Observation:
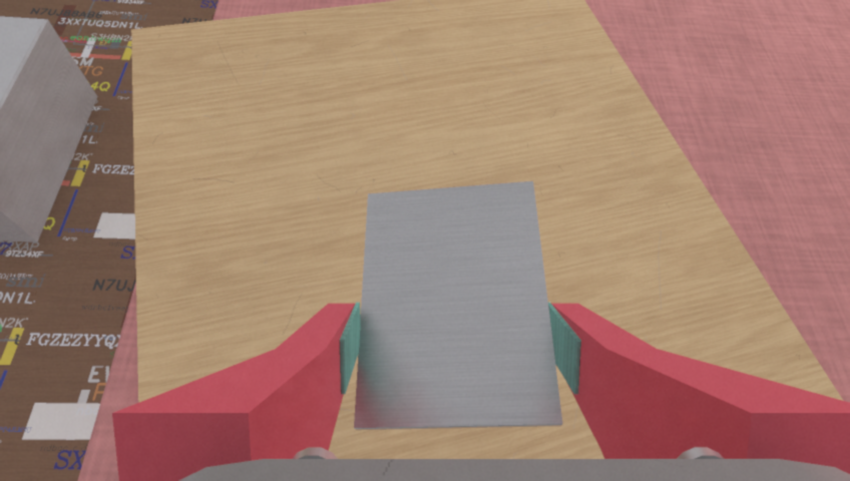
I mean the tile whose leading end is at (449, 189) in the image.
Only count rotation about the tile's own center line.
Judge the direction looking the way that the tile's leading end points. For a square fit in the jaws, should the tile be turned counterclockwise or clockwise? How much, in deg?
8 degrees clockwise
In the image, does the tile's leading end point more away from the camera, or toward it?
Away
